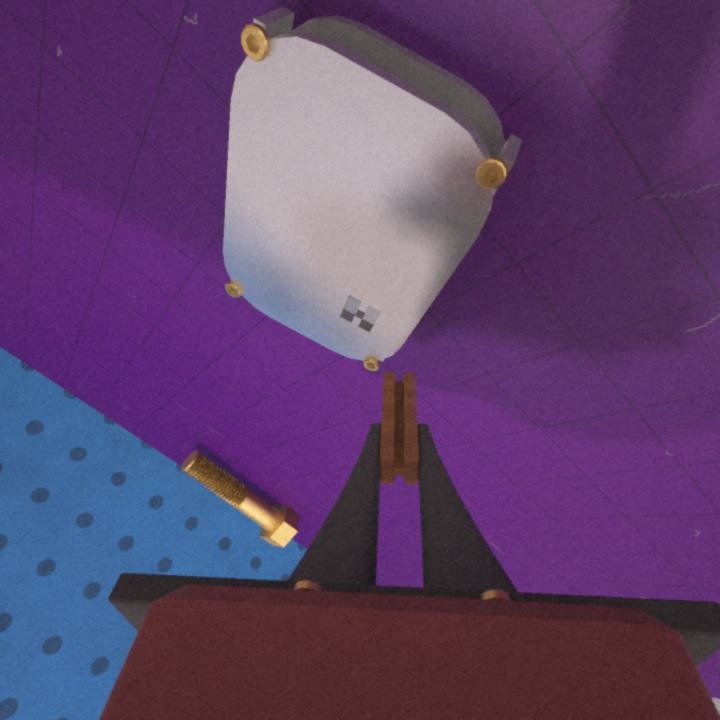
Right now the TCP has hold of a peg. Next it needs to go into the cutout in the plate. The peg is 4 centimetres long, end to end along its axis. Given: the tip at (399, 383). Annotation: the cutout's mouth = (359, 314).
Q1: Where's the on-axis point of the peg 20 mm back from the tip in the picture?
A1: (399, 423)
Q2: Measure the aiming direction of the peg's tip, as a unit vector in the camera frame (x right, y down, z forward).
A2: [0.07, -0.60, 0.79]
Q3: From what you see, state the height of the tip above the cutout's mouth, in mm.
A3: 2.6
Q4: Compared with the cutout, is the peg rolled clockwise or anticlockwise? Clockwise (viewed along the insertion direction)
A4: Anticlockwise
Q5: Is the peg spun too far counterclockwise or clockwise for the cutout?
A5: Counterclockwise
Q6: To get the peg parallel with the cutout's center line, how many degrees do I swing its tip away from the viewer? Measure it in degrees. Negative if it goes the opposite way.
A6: -16.6
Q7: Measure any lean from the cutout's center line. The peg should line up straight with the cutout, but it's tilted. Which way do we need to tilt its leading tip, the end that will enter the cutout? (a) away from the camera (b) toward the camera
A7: b
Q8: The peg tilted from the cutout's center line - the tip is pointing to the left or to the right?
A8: Left
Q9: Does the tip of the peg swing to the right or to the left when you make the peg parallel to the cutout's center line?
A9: Right
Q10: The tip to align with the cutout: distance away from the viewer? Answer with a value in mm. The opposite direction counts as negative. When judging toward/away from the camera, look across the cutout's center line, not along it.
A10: -21.3
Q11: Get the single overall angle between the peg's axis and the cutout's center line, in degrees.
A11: 20.9
